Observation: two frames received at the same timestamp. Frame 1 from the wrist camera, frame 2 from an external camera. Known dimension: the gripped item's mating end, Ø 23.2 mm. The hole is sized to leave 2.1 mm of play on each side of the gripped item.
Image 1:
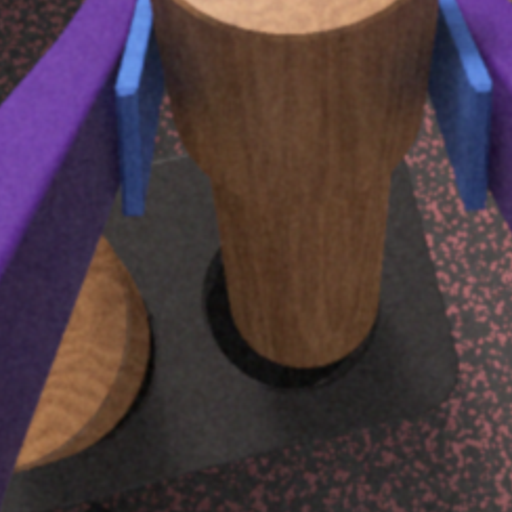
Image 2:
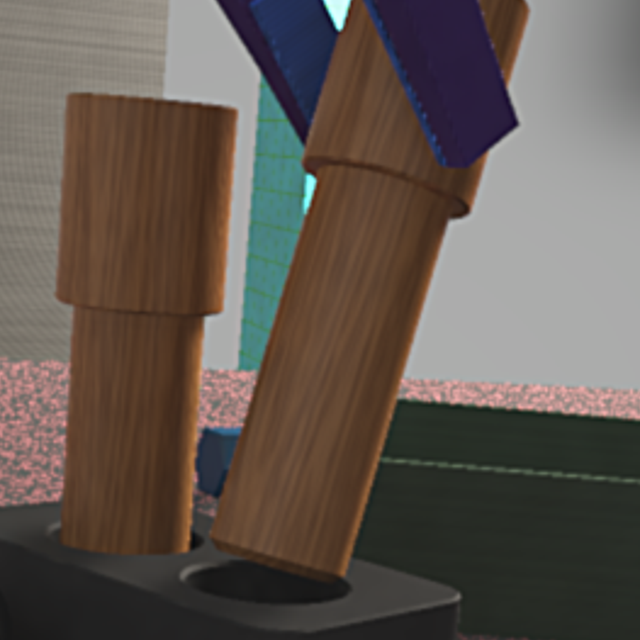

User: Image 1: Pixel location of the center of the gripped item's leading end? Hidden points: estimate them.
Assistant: (304, 298)

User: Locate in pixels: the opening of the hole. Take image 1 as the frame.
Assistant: (291, 300)

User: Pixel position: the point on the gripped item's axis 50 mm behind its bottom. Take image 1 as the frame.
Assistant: (299, 152)

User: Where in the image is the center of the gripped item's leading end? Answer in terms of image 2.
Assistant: (273, 566)

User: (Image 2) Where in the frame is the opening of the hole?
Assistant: (266, 581)

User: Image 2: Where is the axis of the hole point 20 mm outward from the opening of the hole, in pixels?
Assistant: (275, 463)

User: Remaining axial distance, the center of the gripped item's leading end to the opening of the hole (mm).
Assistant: 3.1 mm

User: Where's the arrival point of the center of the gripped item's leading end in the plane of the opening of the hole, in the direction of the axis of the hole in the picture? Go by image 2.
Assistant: (272, 584)

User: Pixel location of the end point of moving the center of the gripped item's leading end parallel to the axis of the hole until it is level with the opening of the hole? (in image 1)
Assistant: (303, 300)

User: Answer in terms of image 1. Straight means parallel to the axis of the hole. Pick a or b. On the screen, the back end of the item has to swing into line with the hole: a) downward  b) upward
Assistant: a

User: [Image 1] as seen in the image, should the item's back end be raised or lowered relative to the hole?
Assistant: it should be lowered.

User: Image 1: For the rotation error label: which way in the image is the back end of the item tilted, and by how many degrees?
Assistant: Left, 4°

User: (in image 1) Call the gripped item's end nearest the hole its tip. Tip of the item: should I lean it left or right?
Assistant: Left.

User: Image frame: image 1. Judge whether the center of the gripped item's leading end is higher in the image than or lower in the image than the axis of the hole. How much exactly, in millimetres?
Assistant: 0.0 mm
